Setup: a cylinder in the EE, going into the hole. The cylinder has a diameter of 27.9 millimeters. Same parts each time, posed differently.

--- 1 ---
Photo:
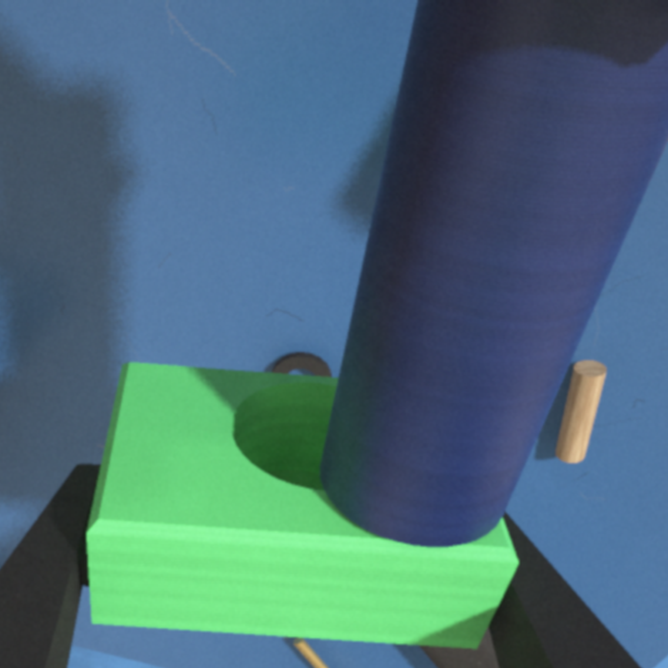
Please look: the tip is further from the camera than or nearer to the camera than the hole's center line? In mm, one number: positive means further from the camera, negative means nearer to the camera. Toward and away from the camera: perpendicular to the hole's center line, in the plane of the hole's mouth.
-8

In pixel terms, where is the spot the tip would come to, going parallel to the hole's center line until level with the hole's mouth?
[409, 487]

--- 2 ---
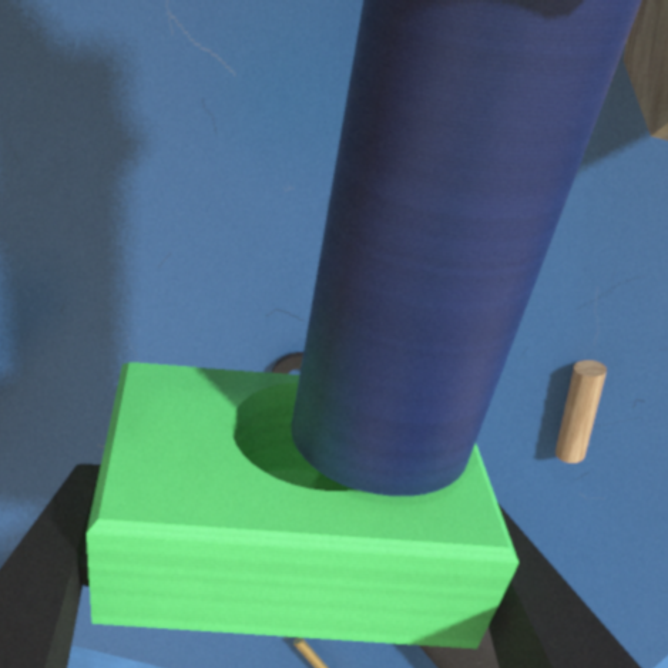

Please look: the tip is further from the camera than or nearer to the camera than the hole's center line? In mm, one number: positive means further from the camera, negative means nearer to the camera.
-2

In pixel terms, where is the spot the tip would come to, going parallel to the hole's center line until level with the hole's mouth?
[375, 451]

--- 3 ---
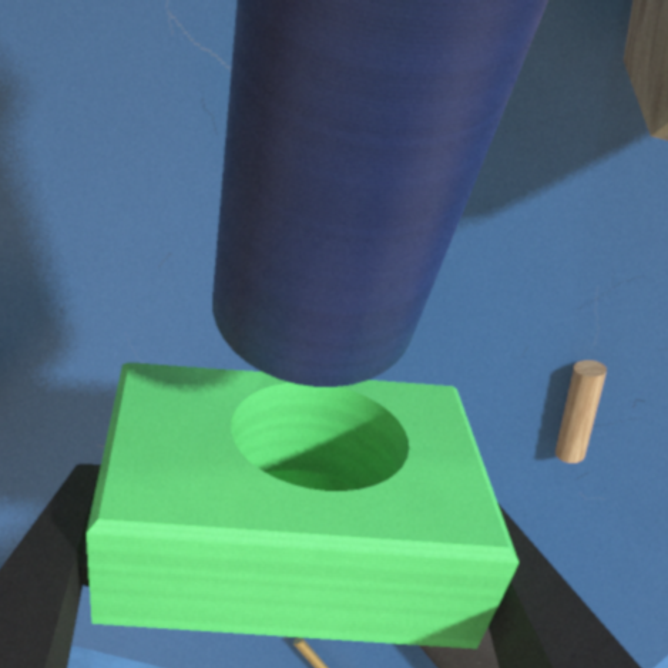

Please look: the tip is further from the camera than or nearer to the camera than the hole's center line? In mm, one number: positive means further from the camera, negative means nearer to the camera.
-6

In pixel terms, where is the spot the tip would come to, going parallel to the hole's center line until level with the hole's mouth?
[289, 448]

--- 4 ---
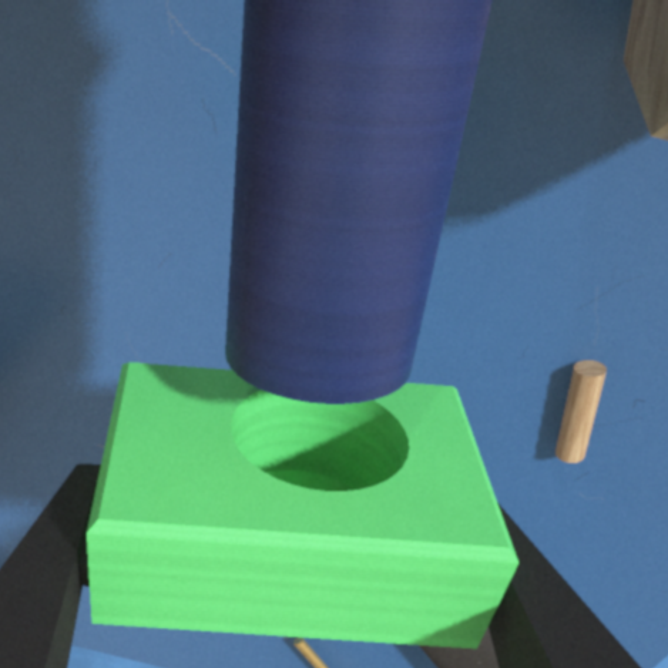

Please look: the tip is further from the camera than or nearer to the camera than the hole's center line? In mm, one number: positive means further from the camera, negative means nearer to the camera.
-1

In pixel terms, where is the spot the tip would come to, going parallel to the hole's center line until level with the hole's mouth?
[303, 432]

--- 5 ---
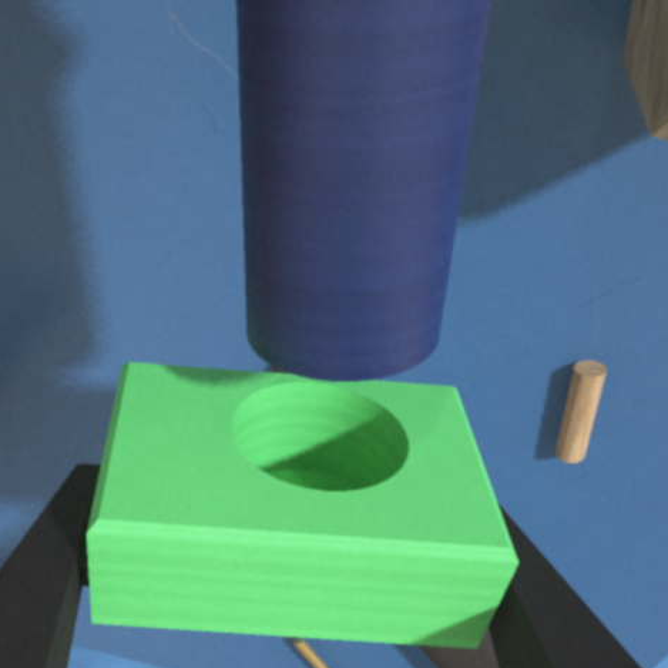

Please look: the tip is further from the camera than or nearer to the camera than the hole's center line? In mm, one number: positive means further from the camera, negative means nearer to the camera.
0

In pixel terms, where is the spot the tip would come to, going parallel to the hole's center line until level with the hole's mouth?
[320, 432]

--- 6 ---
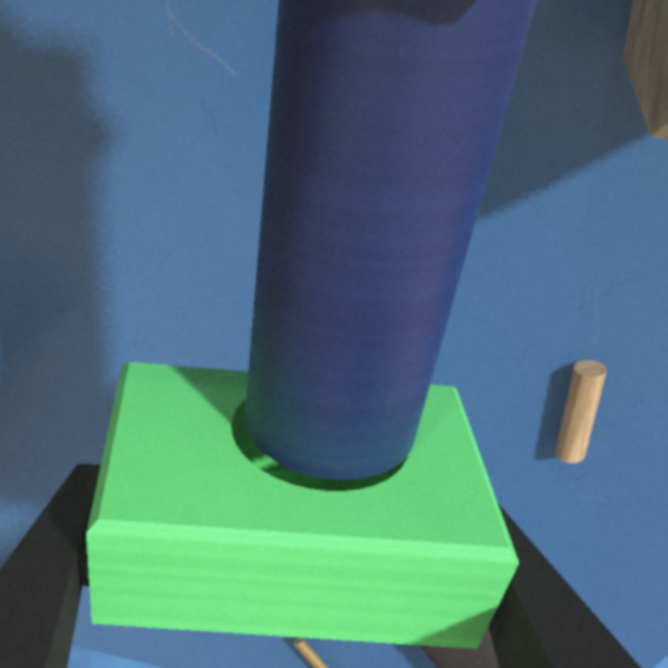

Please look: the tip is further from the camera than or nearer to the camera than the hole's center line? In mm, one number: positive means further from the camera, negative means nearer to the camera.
2

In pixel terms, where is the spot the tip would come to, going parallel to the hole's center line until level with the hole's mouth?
[328, 427]

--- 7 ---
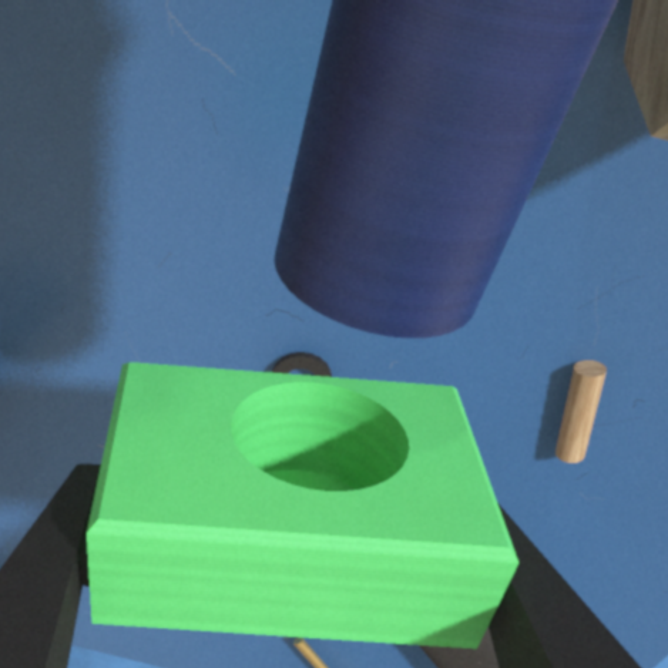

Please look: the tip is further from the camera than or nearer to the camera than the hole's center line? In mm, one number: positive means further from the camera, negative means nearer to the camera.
-3

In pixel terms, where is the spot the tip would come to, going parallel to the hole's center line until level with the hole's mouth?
[337, 446]
